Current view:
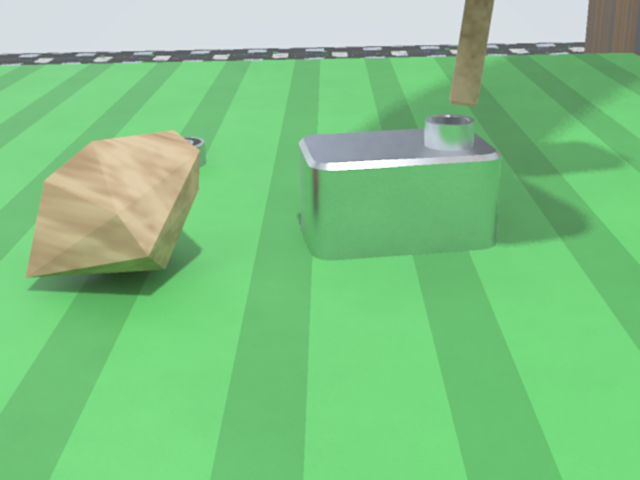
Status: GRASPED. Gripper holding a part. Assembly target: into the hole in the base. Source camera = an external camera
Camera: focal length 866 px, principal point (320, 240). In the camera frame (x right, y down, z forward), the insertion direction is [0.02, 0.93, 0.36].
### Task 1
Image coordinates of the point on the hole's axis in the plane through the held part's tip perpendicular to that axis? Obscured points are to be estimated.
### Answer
(450, 109)
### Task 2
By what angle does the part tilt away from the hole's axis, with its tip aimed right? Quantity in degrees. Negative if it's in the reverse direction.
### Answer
-7
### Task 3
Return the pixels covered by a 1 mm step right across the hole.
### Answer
2.9
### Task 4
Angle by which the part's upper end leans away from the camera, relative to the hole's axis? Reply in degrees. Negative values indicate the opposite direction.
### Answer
12
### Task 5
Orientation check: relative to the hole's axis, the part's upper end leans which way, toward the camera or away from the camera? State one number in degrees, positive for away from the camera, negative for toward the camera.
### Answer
12
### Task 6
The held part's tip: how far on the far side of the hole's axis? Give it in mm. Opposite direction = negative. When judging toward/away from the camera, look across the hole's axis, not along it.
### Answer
7
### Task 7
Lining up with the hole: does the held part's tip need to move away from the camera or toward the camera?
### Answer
toward
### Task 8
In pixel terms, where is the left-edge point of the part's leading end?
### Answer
(451, 103)
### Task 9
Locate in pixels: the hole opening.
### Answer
(449, 119)
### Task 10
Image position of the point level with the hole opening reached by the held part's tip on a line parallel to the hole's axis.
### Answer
(462, 115)
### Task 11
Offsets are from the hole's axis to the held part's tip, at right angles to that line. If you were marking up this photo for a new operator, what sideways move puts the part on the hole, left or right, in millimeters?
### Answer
Left, 4 mm
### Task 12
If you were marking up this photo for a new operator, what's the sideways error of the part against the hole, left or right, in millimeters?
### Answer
Right, 4 mm
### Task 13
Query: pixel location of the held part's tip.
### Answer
(462, 105)
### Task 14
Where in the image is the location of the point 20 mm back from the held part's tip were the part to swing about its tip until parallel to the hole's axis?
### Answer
(465, 48)
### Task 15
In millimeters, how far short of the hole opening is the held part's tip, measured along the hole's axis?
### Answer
4 mm
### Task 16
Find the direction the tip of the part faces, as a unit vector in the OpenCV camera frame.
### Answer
[-0.13, 0.97, 0.18]
